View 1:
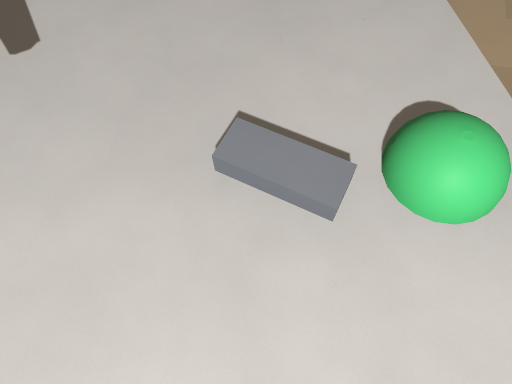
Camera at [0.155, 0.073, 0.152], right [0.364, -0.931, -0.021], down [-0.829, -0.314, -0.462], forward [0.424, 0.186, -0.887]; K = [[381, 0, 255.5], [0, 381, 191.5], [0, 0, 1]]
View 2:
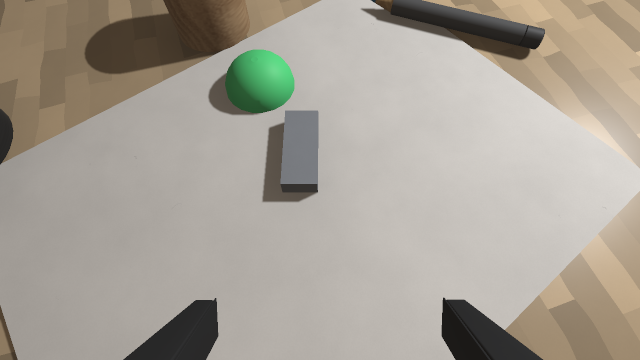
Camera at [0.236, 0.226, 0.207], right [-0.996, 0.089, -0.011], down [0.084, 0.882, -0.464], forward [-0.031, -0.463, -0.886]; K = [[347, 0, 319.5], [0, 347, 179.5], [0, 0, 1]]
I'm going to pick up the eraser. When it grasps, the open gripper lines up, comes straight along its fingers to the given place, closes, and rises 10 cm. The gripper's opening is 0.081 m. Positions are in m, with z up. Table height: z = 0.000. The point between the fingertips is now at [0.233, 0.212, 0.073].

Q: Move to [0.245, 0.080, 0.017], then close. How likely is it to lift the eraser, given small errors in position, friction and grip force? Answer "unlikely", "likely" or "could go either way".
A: could go either way

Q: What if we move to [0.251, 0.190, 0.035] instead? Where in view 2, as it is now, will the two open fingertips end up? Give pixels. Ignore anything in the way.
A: [205, 281] and [371, 280]
